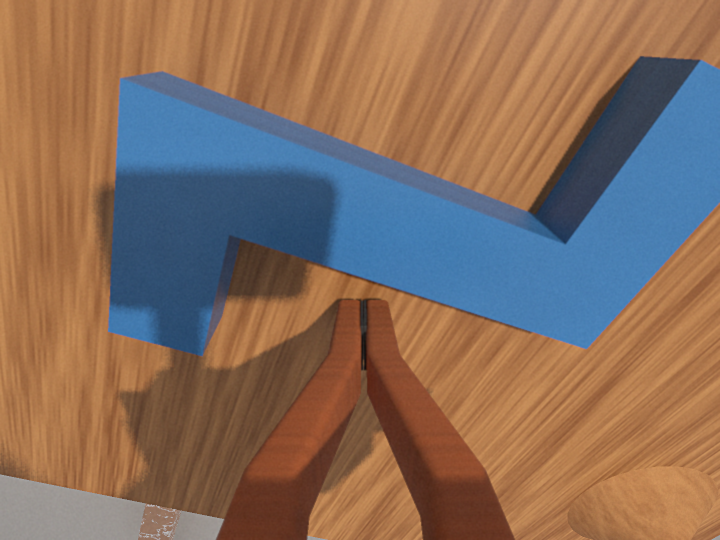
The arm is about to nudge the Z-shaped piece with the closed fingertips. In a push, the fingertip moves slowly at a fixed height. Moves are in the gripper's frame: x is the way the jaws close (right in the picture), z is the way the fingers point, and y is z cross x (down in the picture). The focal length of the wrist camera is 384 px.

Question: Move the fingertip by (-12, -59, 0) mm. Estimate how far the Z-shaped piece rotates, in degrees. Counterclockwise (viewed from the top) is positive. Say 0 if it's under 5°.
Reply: -20

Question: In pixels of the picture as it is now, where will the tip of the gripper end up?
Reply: (321, 157)

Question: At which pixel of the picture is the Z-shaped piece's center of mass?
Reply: (395, 223)

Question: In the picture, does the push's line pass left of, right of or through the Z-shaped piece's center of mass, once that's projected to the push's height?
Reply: Left of it
